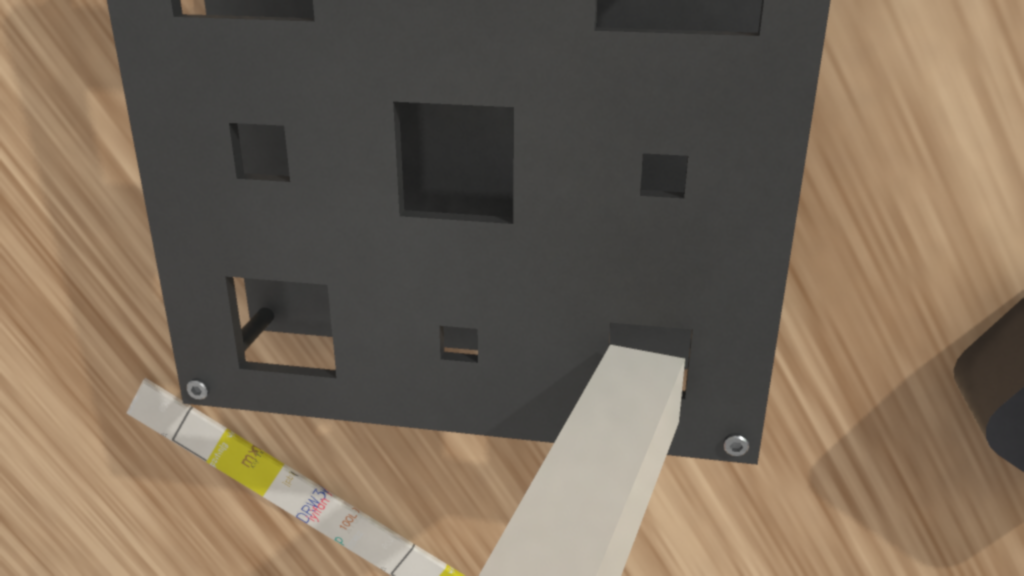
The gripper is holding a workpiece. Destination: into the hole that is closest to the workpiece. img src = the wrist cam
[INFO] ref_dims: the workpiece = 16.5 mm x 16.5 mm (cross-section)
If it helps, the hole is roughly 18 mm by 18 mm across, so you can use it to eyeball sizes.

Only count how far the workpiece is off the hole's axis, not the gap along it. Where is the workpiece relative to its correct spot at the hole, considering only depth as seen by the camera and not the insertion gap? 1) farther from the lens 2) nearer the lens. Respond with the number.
1
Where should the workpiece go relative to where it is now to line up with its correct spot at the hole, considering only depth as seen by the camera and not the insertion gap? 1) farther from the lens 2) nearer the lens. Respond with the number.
2
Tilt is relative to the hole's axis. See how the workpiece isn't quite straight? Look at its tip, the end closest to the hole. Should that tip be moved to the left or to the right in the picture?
Left
